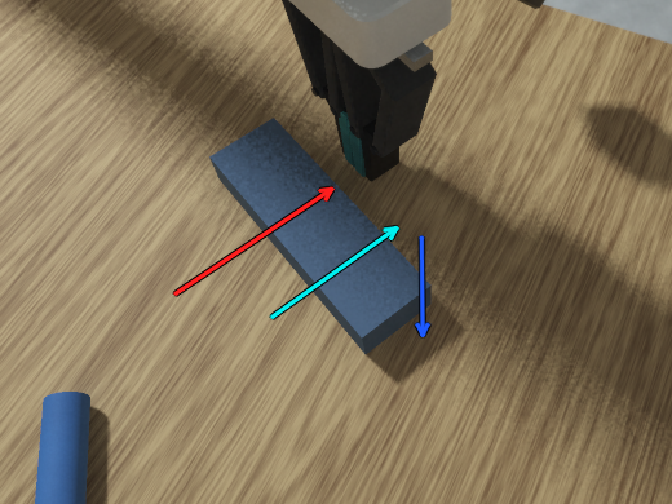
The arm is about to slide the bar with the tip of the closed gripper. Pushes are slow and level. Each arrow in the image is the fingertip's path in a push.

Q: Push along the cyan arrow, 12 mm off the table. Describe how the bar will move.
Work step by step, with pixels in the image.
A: The push goes from (272, 316) to (396, 228).
In the image, it goes mostly right.
The center of mass is at (316, 228).
The push's line passes below the center of mass.
Pushing right, below the center of mass, turns it counterclockwise.
Answer: It slides, and turns counterclockwise by about 45° (seen from above).
